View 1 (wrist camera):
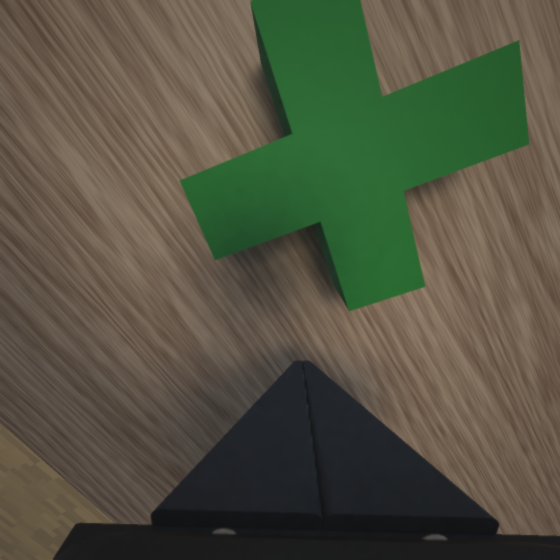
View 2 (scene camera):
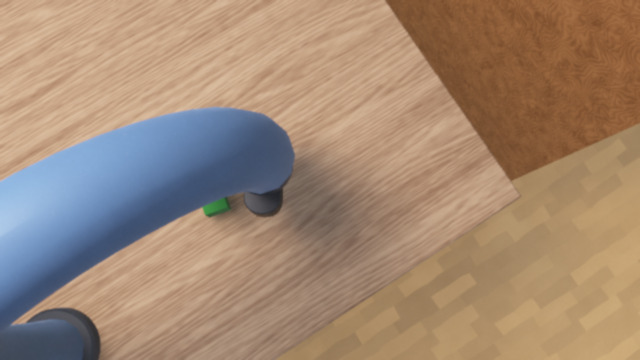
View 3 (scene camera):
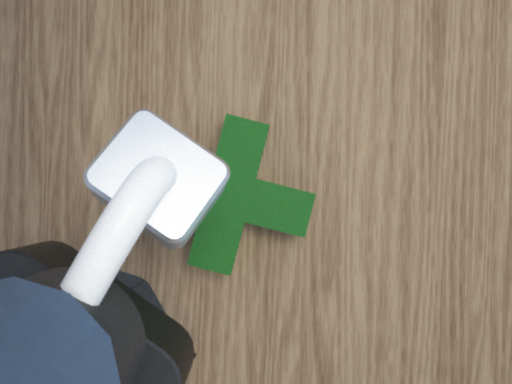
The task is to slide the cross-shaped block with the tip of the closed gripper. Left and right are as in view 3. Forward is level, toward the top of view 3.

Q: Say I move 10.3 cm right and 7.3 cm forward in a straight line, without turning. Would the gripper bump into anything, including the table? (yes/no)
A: yes
